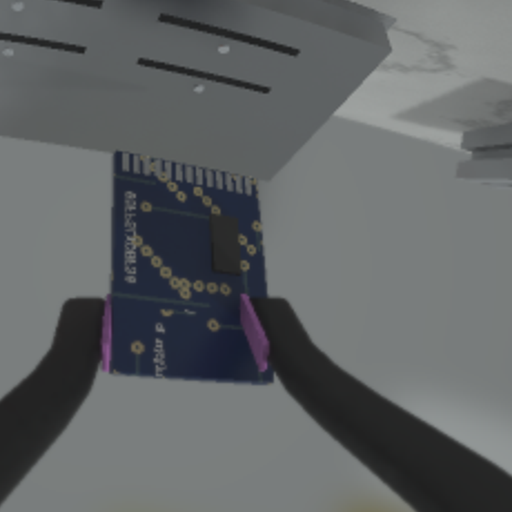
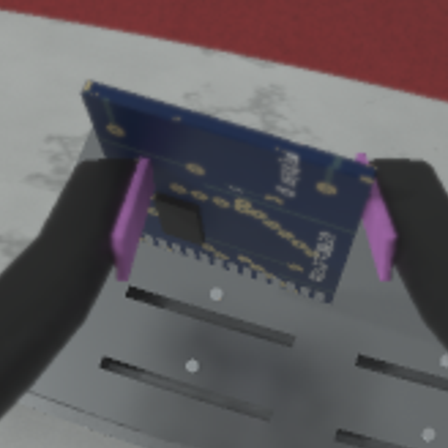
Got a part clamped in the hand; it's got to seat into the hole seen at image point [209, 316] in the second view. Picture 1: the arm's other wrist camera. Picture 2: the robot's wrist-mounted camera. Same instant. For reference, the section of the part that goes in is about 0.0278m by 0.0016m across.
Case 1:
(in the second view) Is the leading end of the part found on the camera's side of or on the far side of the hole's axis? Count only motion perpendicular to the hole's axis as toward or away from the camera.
Far side
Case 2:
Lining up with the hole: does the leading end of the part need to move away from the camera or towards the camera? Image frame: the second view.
Towards
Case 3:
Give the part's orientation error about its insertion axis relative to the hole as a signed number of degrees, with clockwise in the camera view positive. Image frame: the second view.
2°
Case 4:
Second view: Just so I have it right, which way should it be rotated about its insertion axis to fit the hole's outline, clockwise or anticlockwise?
Anticlockwise
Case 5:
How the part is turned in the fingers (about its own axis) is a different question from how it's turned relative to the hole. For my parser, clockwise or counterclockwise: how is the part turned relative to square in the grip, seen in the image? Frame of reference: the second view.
clockwise
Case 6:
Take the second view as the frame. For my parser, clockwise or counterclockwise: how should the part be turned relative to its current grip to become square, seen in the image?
counterclockwise
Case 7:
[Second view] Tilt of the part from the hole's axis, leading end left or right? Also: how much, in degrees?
0°
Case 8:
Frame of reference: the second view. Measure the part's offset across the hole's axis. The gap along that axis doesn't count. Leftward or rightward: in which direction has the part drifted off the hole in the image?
Rightward
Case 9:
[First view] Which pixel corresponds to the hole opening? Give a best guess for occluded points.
x=206, y=75
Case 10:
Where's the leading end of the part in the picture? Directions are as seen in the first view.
x=187, y=166
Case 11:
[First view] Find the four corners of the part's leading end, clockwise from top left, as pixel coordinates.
x=115, y=149, x=256, y=178, x=252, y=182, x=112, y=154
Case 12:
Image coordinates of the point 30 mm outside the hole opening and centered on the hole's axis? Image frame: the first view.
x=216, y=208
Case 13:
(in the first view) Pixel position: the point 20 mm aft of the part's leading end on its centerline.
x=192, y=267
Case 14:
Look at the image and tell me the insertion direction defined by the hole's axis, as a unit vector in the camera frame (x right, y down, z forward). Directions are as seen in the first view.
[0.00, -0.92, 0.40]
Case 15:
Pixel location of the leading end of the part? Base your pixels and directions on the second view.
x=234, y=267
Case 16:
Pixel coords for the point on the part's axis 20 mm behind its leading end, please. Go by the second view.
x=230, y=210
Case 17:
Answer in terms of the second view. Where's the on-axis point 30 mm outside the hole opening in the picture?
x=195, y=255
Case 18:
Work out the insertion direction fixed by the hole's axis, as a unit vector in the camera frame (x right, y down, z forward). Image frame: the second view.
[0.00, 0.39, 0.92]
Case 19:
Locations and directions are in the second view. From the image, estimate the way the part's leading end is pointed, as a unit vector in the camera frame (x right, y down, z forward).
[0.00, 0.39, 0.92]
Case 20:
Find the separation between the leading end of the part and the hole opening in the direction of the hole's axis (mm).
20.4
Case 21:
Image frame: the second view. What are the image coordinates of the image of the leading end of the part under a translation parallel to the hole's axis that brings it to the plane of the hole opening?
x=237, y=306
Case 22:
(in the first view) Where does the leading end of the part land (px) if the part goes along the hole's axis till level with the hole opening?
x=182, y=80
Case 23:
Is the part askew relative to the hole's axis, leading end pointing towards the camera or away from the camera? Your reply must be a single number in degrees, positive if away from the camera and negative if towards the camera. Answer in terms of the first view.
0
